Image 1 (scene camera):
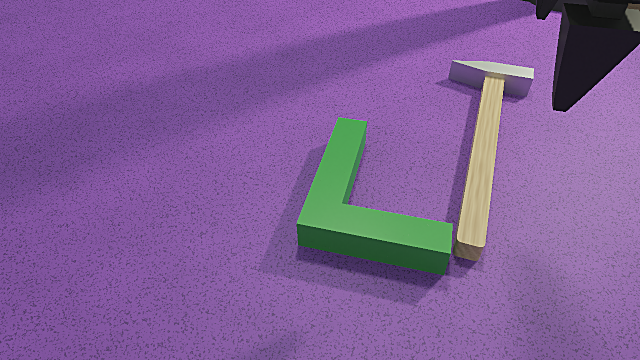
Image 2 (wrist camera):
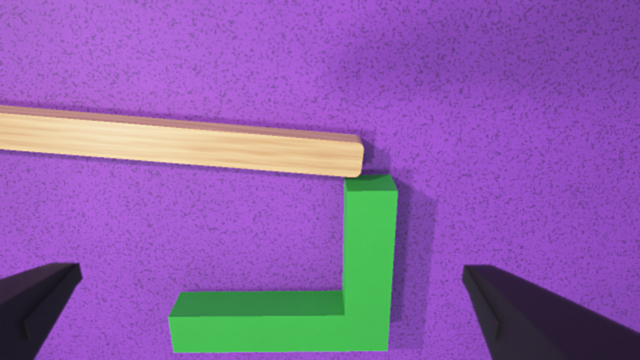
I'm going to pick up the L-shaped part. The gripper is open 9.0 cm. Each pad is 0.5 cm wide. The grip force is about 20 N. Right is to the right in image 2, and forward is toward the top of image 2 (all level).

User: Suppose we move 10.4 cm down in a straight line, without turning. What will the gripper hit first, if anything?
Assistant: Nothing
